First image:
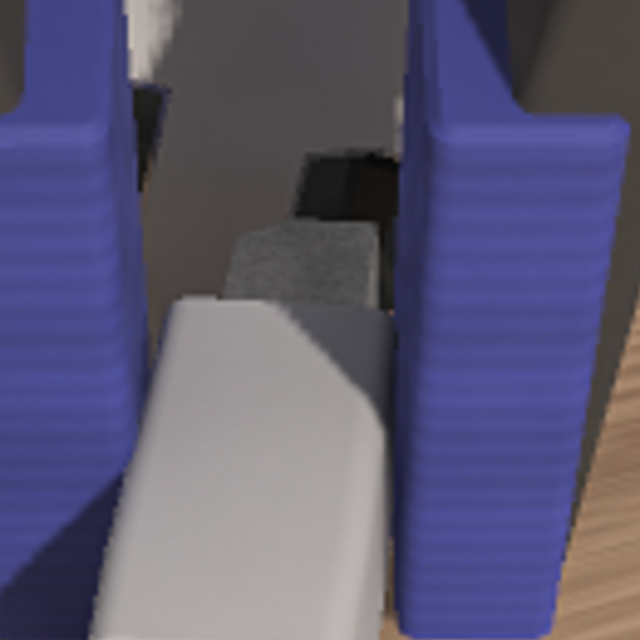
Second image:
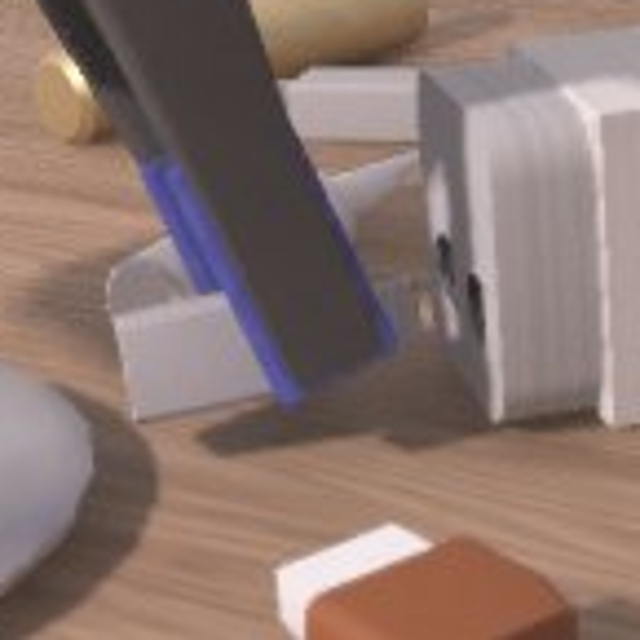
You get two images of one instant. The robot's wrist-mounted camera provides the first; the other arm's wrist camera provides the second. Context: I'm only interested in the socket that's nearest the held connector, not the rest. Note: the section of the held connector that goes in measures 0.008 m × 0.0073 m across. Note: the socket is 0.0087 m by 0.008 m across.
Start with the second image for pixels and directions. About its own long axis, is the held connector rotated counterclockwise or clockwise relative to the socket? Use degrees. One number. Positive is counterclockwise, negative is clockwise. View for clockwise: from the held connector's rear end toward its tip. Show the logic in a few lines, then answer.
Across its tip, its midline runs from [408, 278] to [419, 338]
Matched to the socket, that would run from [410, 279] to [418, 336]
So it's rolled about 14° counterclockwise
Answer: 14
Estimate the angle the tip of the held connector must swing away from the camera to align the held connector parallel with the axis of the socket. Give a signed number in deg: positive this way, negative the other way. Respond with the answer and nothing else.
2
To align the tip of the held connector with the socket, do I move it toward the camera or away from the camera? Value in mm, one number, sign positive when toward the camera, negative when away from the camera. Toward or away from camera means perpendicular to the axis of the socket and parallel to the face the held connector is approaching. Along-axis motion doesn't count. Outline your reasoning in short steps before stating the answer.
The second image: tip at [414, 308], socket at [476, 305]
The first image: tip at [307, 287], socket at [366, 230]
Let g be the gap along the axis, d the offset away from the second image's camera, and s the offset downward in the second image
s ≈ -0.8 mm
In the second image it looks 8.1 mm out along the axis: 0.98 g + 0.22 d = 8.1
In the first image it looks -2.8 mm across the axis (right is positive): -0.98 d + 0.2 s = -2.8
Solving: g = 7.7 mm, d = 2.7 mm
Answer: 2.7
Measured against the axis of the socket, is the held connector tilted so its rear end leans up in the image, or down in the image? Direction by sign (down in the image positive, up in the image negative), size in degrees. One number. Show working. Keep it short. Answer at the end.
Tip at [414, 308]
30 mm back along its center line: [186, 356]
If it were straight, that would be at [184, 342]
The difference has a component of 14.3 px down in the image
At about 7.89 px/mm, that's 14.3 / 7.89 = 1.8 mm
Its rear end leans asin(1.8 / 30) = 3° that way, so its tip points up in the image
Answer: 3
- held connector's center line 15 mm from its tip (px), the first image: [277, 453]
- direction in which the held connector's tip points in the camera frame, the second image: [0.96, -0.20, 0.18]
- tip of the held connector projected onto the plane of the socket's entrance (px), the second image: [471, 300]
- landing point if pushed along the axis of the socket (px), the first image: [316, 219]
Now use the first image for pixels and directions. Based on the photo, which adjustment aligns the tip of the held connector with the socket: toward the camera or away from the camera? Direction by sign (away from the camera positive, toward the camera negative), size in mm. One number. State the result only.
0.2
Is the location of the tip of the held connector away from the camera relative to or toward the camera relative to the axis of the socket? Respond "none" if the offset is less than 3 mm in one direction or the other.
none
